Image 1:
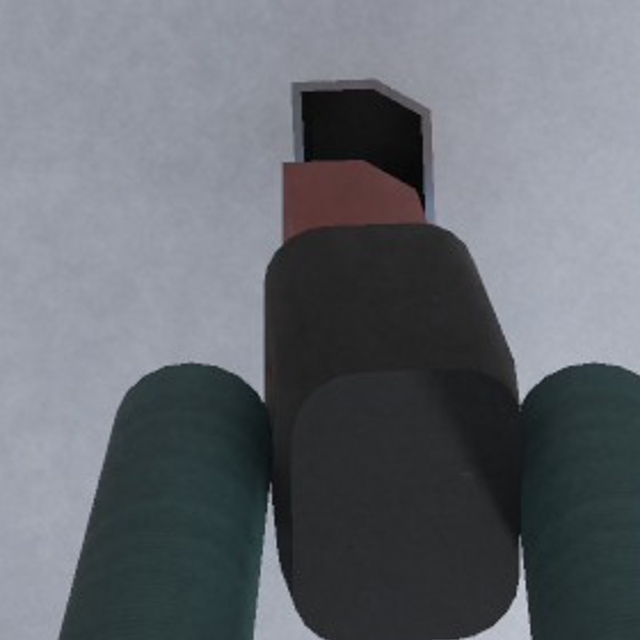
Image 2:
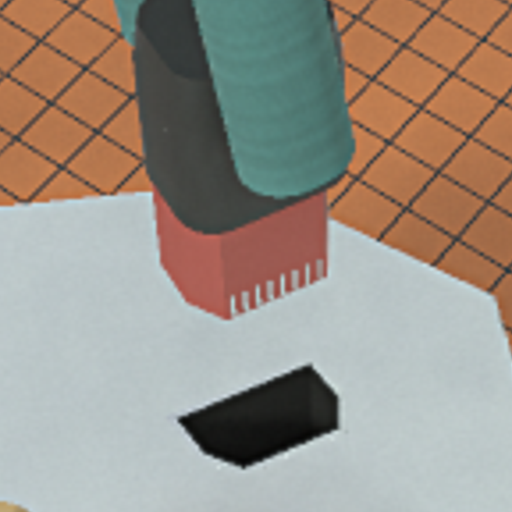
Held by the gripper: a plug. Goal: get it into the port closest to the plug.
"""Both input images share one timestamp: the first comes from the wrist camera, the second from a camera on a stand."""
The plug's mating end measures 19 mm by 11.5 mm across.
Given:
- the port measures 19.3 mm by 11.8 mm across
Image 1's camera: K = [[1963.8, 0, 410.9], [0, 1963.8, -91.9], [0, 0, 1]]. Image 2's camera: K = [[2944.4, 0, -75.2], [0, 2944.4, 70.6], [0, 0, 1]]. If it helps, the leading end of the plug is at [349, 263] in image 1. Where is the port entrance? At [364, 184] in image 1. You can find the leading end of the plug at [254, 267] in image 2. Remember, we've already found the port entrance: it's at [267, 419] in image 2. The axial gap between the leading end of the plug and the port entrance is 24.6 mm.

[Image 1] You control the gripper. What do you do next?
Tilt the plug's back end 6 deg to the left and 5 deg toward the top of the picture, pivoting on its tip. Twist it 2 deg anticlockwise, as seen from its back end. Move the plug 1.0 mm to the right and 0.5 mm toward the top of the picture. Then push it straight in.
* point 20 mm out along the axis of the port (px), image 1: [361, 242]
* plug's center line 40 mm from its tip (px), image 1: [402, 490]
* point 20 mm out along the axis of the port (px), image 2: [263, 299]
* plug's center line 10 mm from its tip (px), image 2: [249, 212]
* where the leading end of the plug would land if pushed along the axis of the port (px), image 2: [259, 416]
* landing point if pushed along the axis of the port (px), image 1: [354, 189]
